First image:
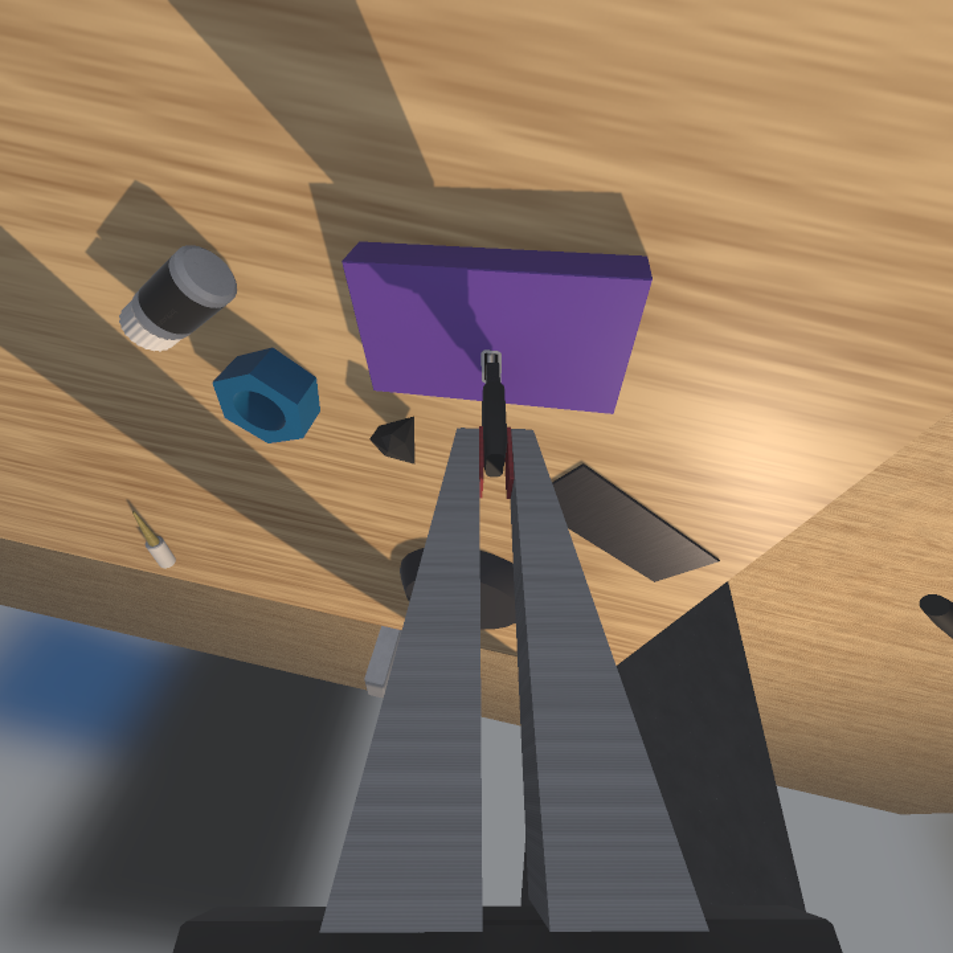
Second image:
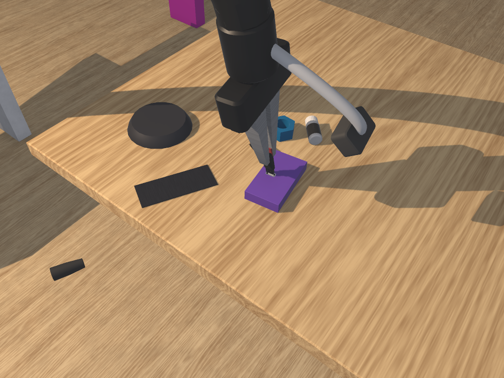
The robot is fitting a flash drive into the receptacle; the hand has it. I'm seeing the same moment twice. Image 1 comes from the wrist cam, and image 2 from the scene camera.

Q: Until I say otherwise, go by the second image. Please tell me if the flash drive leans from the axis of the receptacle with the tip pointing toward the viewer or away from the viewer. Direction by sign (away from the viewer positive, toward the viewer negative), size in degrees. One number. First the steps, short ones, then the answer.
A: If it were straight, the flash drive would be seen about 44° from end-on
It's seen about 38° from end-on
Its tail end leans 44 - 38 = 6° toward the viewer, so its tip points away from the viewer
=> 6
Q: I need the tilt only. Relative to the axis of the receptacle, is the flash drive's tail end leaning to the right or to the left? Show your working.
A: Tip at [270, 172]
10 mm back along its center line: [269, 167]
If it were straight, that would be at [270, 167]
The difference has a component of 1.0 px to the left
At about 0.69 px/mm, that's 1.0 / 0.69 = 1.4 mm
Its tail end leans asin(1.4 / 10) = 8° that way, so its tip points to the right
=> left
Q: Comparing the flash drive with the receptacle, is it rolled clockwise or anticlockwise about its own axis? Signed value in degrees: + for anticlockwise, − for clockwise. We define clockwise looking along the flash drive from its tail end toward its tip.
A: -3
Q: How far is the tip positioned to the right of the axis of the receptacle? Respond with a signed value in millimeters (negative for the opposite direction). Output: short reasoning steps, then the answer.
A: Tip at [270, 172], receptacle at [270, 173]
Gap along the axis ≈ 3.9 mm
Pushed straight in, it lands at [270, 174]
Its miss has a component of 0.5 px to the left
Scale that way ≈ 0.68 px/mm
Offset = 0.5 / 0.68 = 0.7 mm
=> -0.7
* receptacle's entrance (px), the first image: [491, 367]
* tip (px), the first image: [492, 375]
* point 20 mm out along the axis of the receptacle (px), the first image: [482, 401]
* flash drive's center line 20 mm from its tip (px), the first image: [493, 414]
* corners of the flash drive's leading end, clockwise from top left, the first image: [486, 362], [499, 362], [497, 387], [485, 387]
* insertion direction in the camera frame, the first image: [0.17, -0.73, 0.66]
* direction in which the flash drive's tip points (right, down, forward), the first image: [0.00, -0.79, 0.61]
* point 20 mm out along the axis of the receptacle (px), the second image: [271, 164]
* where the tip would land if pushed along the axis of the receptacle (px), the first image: [493, 368]
